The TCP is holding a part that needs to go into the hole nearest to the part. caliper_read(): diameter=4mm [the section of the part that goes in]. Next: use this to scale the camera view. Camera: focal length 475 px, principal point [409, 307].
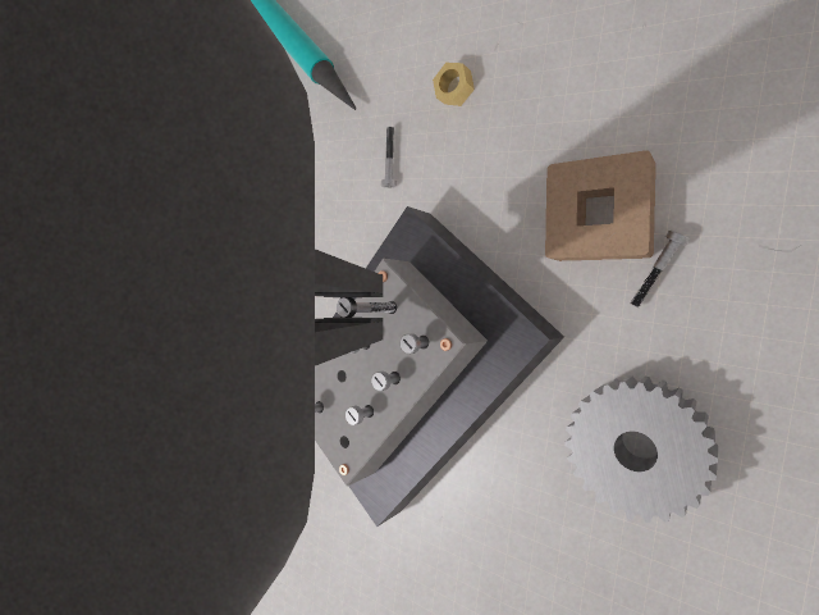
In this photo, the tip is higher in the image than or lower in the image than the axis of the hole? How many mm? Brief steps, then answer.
Tip at [392, 307], hole at [391, 307]
Gap along the axis ≈ 0.2 mm
Pushed straight in, it lands at [392, 307]
Its miss has a component of 0.1 px down in the image
Scale that way ≈ 2.44 px/mm
Offset = 0.1 / 2.44 = 0.0 mm
Answer: 0.0 mm
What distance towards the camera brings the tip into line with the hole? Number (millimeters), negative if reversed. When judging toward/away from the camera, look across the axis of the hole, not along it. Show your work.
Tip at [392, 307], hole at [391, 307]
Gap along the axis ≈ 0.2 mm
Pushed straight in, it lands at [392, 307]
Its miss has a component of 0.7 px closer to the camera
Scale that way ≈ 1.98 px/mm
Offset = 0.7 / 1.98 = 0.4 mm
Answer: -0.4
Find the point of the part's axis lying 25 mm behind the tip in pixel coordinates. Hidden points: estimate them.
[352, 307]
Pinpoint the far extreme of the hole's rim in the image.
[386, 307]
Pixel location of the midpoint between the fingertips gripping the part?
[358, 307]
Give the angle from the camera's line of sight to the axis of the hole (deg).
36°
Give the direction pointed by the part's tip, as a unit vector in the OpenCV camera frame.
[0.56, 0.00, 0.83]
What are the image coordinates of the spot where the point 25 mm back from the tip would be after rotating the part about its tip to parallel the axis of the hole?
[352, 307]
